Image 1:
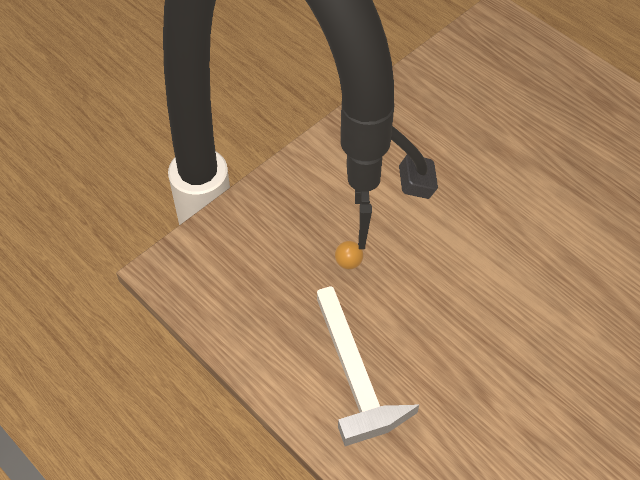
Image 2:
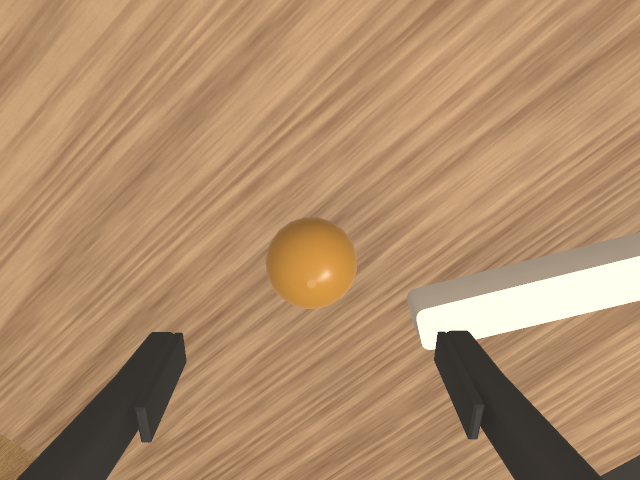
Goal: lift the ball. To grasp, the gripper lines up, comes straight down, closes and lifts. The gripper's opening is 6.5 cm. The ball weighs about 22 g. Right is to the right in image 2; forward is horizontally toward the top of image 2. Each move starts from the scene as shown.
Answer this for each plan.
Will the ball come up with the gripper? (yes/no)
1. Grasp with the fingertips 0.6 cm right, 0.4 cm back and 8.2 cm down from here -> yes
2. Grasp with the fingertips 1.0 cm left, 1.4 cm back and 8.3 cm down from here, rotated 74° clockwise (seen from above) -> yes
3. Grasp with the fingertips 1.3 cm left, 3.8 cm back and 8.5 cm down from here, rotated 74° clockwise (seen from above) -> no
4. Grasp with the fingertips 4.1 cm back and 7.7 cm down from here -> no
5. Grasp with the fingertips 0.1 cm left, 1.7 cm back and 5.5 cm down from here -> no
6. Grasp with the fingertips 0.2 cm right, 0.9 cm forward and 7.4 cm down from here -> no
